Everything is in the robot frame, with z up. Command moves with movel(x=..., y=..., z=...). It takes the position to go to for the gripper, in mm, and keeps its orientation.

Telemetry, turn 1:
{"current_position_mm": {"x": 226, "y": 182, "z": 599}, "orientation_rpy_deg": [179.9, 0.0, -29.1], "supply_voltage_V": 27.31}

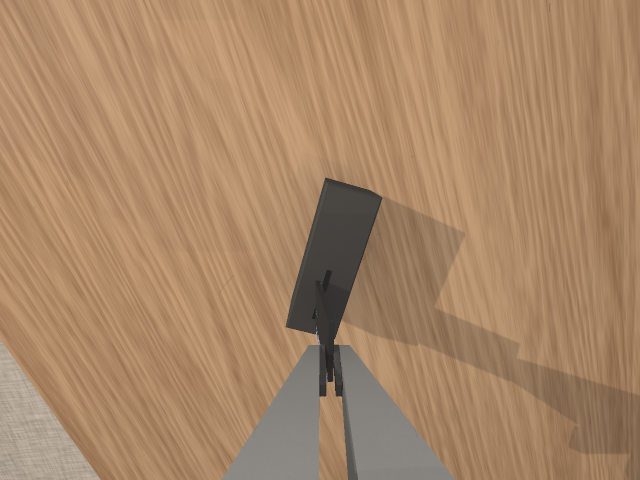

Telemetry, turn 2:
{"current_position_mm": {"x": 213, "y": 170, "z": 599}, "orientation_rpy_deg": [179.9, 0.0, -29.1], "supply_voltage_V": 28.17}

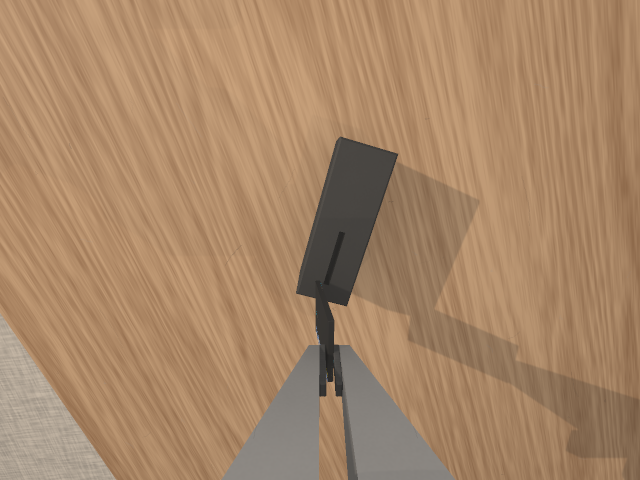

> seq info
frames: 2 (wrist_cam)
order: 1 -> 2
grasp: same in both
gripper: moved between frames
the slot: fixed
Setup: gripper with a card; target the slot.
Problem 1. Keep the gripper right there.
movel(x=213, y=170, z=599)

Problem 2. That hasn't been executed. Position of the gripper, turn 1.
{"x": 226, "y": 182, "z": 599}
